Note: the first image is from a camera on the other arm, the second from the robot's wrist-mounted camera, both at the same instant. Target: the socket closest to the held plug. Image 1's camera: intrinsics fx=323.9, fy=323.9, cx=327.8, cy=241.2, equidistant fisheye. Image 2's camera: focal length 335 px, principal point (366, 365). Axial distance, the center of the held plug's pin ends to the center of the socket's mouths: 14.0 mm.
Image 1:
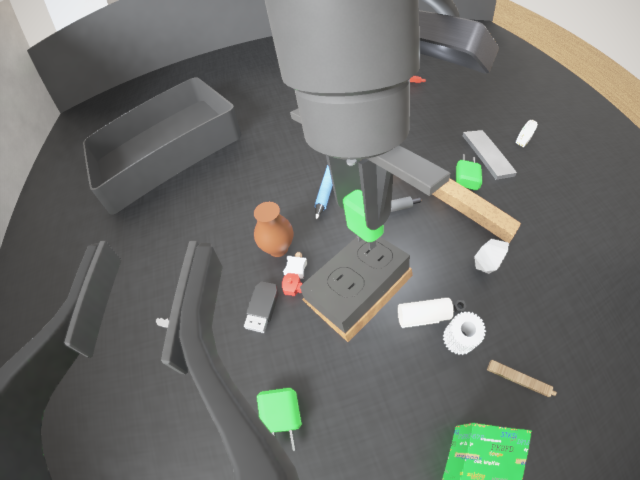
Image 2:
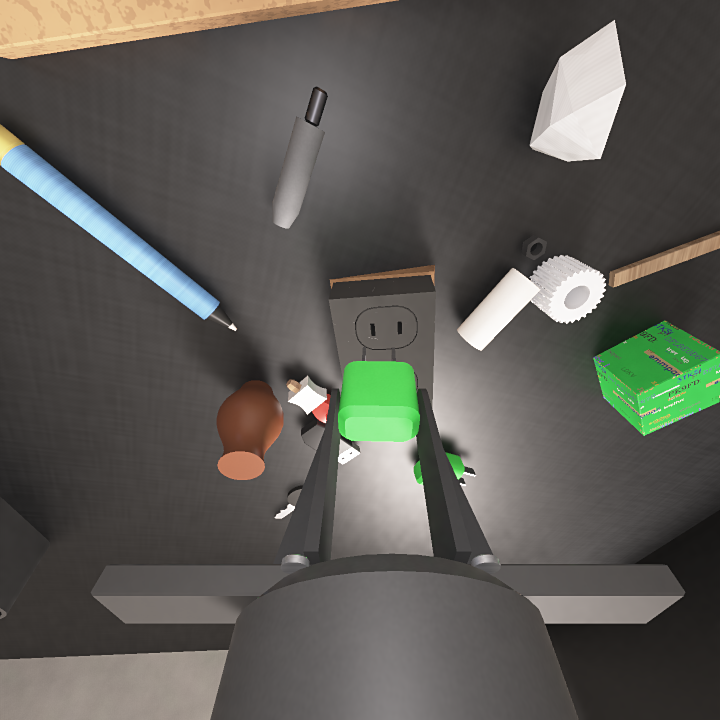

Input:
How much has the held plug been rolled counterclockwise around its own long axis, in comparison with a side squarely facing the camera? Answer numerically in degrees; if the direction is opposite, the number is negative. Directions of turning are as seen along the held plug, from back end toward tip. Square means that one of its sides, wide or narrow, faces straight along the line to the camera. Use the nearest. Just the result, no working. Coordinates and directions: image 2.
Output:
-1
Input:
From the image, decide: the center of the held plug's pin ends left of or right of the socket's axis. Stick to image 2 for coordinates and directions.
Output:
left
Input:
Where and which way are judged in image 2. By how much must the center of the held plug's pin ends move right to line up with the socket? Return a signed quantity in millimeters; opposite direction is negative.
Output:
3.6
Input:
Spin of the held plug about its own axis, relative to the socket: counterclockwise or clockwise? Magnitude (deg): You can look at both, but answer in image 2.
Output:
clockwise, 5 degrees
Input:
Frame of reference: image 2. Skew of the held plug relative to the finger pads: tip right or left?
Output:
right
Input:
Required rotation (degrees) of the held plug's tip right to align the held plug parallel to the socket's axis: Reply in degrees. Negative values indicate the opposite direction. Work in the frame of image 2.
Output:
0
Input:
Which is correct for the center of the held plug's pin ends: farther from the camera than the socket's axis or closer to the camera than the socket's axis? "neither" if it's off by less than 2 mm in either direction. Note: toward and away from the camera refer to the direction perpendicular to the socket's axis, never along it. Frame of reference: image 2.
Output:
farther
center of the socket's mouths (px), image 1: (374, 254)
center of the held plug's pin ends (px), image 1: (367, 243)
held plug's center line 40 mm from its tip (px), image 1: (362, 206)
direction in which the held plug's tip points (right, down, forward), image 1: [0.16, 0.65, 0.74]
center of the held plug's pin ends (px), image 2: (378, 352)
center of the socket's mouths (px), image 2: (386, 328)
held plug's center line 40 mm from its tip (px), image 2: (378, 417)
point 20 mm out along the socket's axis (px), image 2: (387, 353)
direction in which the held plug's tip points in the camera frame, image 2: [0.03, -0.60, 0.80]
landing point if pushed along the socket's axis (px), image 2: (378, 336)
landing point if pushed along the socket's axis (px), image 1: (368, 254)
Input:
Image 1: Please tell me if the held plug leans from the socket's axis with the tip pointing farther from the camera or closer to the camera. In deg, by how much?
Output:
0 degrees
